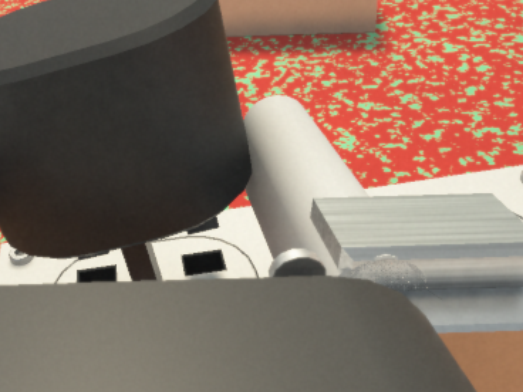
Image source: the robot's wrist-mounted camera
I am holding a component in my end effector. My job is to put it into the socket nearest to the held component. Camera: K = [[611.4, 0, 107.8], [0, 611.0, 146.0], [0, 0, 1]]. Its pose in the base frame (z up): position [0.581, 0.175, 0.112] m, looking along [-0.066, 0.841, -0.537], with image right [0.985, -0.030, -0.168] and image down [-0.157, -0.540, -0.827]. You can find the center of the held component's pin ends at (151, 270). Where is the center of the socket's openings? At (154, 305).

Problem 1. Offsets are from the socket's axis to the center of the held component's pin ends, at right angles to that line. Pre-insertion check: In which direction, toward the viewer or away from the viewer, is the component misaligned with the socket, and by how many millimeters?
Away from the viewer, 1 mm

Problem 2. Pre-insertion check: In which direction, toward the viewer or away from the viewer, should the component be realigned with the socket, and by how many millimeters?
Toward the viewer, 1 mm

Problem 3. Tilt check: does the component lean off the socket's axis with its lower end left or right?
Right

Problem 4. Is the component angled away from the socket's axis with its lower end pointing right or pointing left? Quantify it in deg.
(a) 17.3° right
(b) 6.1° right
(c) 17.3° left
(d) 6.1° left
b

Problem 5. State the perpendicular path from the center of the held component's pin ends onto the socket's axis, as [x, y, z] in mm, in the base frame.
[-0.6, -0.7, 0.0]

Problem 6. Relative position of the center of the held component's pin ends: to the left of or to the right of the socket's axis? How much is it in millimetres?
1 mm right

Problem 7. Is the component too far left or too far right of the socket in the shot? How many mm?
Right, 1 mm

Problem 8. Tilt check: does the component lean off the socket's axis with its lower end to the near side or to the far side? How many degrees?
5.6° to the near side

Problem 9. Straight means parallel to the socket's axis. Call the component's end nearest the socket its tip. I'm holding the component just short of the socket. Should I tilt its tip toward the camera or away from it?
Away from the camera.

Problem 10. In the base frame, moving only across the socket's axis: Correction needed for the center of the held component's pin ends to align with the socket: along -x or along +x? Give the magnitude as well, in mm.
1 mm -x

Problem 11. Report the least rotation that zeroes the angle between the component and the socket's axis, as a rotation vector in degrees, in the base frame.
[5, 6, 0]

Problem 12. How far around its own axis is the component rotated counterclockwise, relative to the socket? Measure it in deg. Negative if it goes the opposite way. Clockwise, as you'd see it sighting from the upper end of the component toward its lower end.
-0.3

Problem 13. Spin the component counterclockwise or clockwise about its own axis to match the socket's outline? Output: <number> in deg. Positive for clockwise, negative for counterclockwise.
-0.3

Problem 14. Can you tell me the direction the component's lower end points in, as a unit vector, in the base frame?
[0.11, -0.09, -0.99]

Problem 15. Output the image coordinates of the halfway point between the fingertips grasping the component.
(106, 150)

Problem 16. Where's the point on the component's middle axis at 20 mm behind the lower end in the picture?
(122, 181)

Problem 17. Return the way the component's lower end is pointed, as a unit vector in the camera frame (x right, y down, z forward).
[0.28, 0.85, 0.45]

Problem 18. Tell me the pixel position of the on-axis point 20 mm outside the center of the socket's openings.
(139, 226)

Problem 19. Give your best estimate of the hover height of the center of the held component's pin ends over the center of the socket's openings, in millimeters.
8

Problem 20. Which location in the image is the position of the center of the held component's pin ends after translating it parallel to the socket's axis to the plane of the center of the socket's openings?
(157, 302)

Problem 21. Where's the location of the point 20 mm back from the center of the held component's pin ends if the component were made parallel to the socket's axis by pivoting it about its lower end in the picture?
(135, 184)
